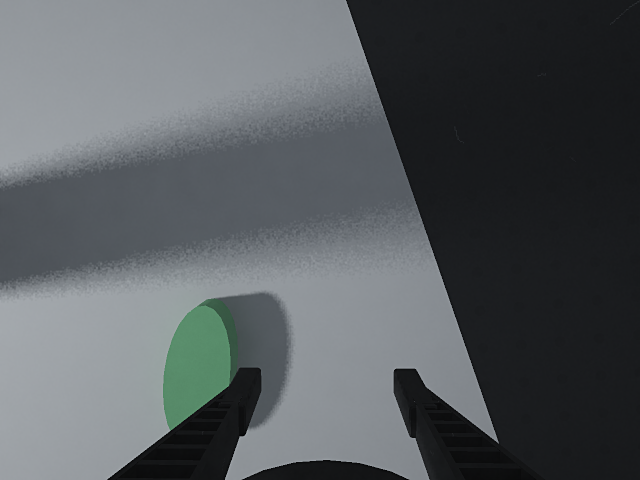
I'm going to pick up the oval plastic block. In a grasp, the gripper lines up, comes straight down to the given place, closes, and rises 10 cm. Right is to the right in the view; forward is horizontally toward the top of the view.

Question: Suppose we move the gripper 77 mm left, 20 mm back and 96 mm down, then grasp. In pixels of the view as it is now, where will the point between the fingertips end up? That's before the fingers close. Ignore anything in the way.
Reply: (203, 349)

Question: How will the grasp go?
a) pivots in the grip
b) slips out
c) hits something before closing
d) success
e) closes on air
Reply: d

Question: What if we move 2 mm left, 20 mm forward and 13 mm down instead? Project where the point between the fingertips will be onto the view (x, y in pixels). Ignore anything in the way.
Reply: (322, 321)

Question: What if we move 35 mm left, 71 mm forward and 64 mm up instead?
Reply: (174, 189)

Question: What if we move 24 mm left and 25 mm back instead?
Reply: (265, 442)
